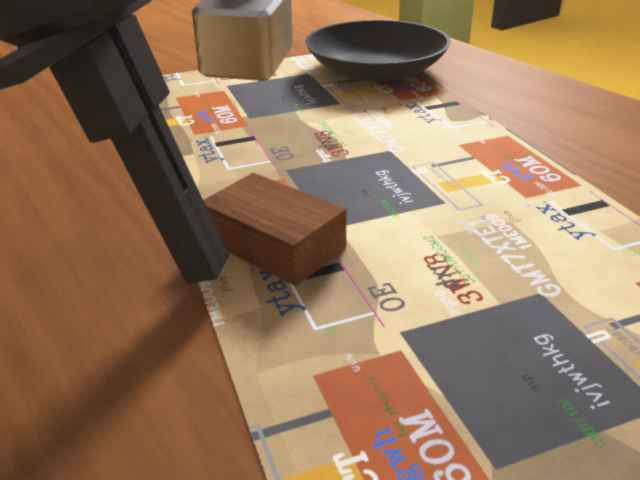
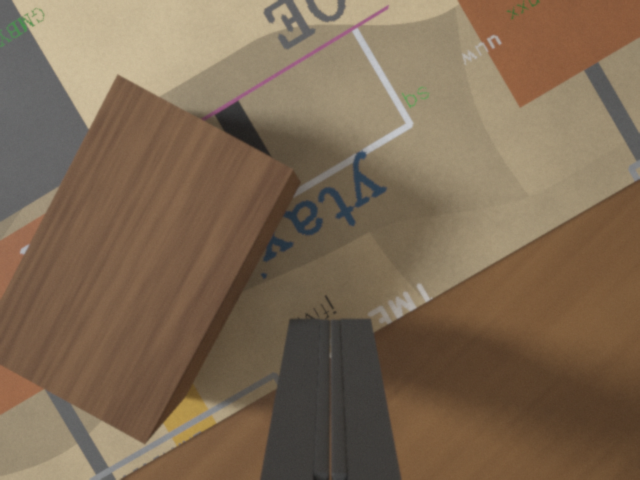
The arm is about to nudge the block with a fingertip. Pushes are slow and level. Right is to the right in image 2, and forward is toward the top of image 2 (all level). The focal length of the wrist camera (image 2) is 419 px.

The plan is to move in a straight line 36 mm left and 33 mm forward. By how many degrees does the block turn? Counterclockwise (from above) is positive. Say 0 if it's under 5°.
30

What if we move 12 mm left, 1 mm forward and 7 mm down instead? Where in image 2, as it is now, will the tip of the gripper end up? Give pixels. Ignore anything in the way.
(279, 336)

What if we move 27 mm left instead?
(210, 348)
